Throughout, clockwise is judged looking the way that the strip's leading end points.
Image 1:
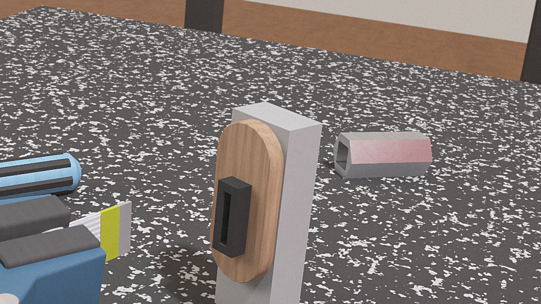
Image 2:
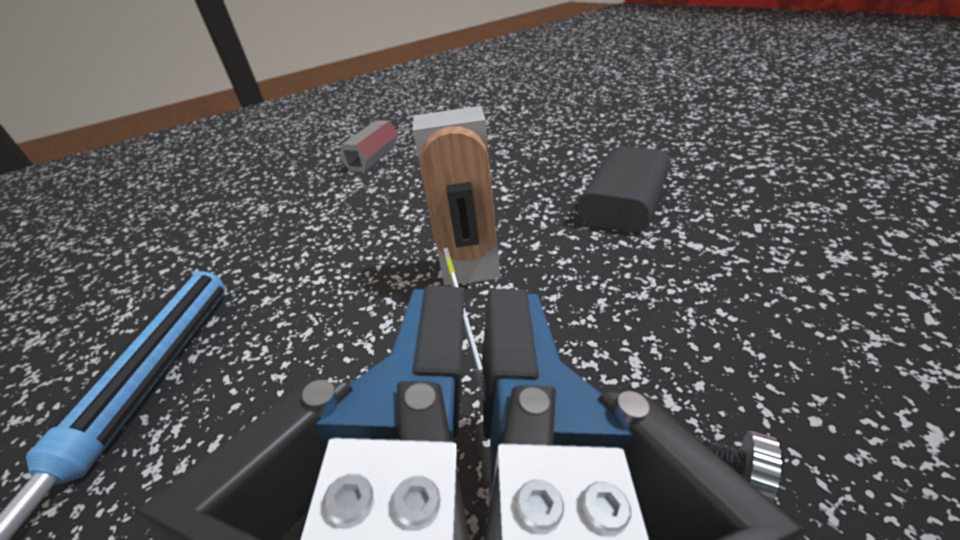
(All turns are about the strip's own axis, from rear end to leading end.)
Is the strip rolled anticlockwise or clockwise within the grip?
Anticlockwise
